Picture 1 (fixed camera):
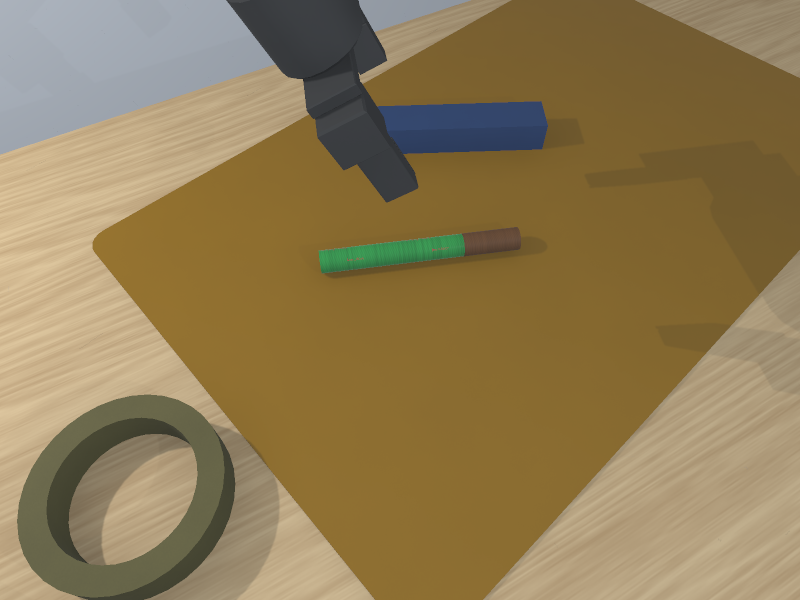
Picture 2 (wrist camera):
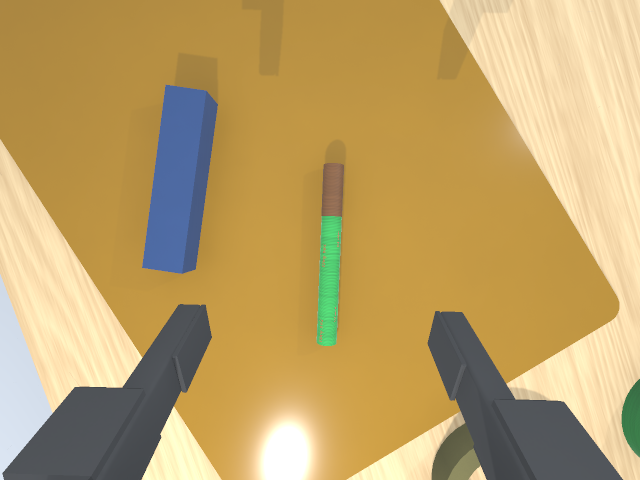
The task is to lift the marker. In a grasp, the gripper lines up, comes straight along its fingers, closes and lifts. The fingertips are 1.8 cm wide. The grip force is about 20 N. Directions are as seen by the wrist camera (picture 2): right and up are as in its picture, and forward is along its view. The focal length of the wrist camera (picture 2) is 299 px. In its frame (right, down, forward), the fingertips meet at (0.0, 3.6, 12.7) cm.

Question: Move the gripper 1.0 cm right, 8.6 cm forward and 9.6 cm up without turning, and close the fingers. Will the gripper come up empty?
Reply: Yes.
